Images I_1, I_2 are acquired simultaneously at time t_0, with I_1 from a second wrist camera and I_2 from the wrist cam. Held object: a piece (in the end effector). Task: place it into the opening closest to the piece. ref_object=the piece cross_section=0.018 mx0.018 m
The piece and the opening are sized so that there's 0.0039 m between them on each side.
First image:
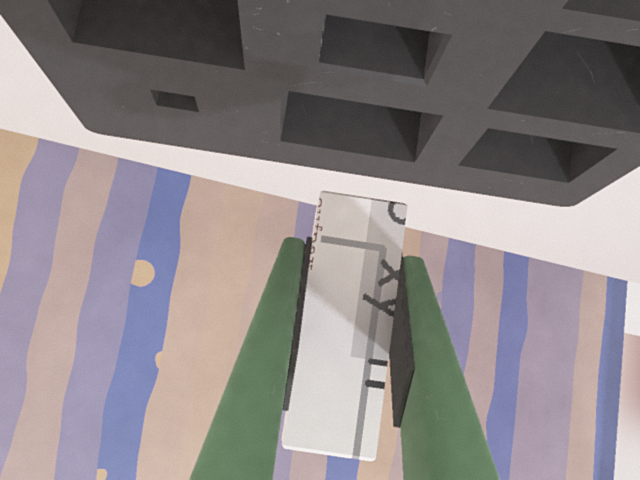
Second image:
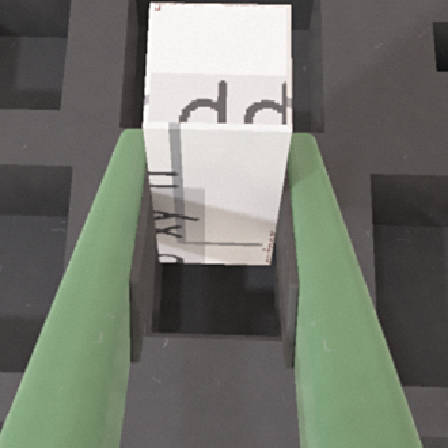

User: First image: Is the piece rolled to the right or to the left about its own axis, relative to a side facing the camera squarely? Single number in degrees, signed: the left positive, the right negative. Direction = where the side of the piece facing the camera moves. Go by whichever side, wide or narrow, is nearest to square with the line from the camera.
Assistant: -4
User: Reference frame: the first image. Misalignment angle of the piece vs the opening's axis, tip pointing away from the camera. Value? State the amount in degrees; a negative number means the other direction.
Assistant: 0
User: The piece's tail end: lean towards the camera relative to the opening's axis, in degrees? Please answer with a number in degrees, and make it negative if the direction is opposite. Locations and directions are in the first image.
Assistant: 0
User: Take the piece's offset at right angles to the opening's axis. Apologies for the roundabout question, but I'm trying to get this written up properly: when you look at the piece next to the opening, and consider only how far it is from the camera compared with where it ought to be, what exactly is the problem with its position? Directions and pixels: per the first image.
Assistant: It's too close to the camera
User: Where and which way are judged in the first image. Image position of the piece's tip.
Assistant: (359, 206)
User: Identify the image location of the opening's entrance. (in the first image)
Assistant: (377, 52)
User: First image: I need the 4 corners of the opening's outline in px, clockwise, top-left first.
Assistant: (324, 16), (445, 36), (422, 83), (318, 66)
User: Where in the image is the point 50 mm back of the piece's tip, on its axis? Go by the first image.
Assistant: (326, 444)
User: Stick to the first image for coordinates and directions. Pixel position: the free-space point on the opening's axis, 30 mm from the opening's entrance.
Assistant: (359, 179)
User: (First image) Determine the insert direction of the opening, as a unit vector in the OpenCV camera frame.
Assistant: [0.15, -0.97, 0.19]
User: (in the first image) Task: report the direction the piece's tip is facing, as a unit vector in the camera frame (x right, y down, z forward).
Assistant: [0.14, -0.97, 0.19]
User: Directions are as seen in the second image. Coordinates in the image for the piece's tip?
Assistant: (215, 213)
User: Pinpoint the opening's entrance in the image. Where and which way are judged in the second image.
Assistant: (218, 269)
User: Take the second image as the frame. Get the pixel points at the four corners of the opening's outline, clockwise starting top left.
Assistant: (157, 208), (282, 211), (283, 335), (151, 331)
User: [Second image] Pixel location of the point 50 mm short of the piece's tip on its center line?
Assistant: (218, 68)
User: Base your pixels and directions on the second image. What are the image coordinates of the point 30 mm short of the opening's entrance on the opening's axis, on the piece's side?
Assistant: (220, 215)
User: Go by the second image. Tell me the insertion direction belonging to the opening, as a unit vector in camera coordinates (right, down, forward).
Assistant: [0.03, 0.45, 0.90]
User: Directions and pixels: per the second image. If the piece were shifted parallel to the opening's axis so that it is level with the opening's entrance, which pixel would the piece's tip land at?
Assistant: (214, 280)
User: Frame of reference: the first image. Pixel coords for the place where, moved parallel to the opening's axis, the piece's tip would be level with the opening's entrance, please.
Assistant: (381, 49)
